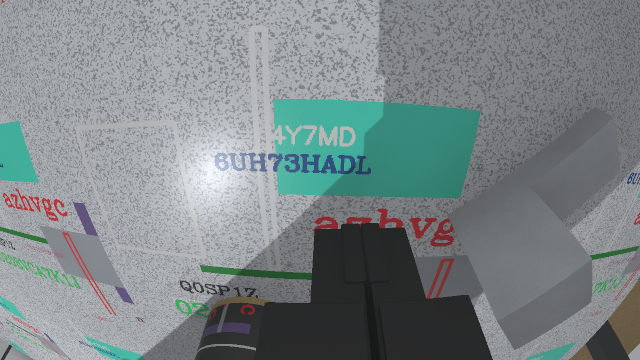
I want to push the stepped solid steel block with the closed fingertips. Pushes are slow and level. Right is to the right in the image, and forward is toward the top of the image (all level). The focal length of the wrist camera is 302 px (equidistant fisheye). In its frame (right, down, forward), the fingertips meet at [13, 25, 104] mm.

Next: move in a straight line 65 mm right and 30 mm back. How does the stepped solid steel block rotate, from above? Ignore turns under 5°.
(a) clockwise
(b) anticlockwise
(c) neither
b

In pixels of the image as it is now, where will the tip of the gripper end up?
[489, 292]
